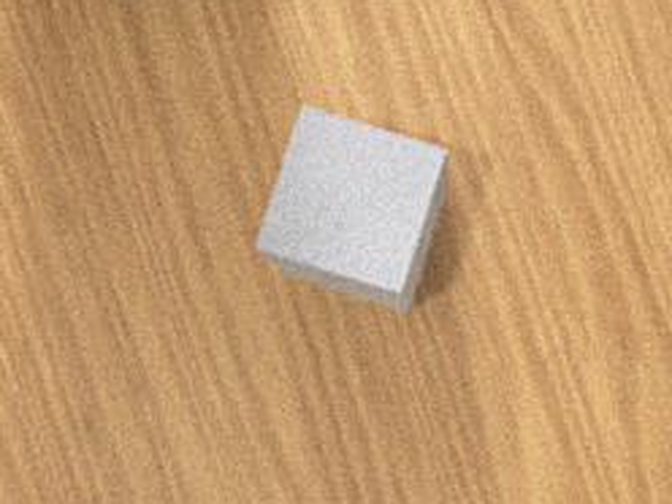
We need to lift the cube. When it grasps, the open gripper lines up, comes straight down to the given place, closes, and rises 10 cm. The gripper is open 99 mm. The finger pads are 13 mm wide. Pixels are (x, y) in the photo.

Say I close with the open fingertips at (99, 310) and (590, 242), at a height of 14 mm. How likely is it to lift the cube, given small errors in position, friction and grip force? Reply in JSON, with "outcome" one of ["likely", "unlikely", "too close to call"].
{"outcome": "too close to call"}
